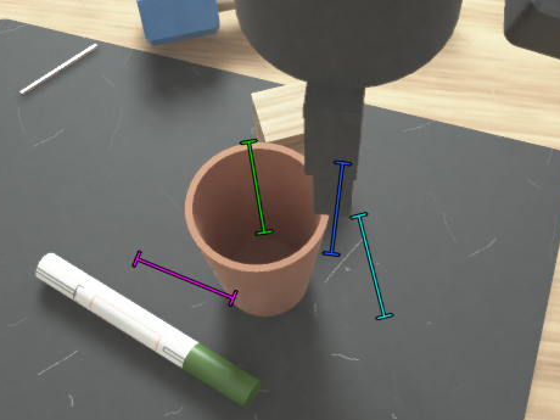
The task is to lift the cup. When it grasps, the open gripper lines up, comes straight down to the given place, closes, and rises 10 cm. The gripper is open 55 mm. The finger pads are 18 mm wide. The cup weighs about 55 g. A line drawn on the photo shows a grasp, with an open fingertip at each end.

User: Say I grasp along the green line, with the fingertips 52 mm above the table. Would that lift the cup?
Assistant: Yes
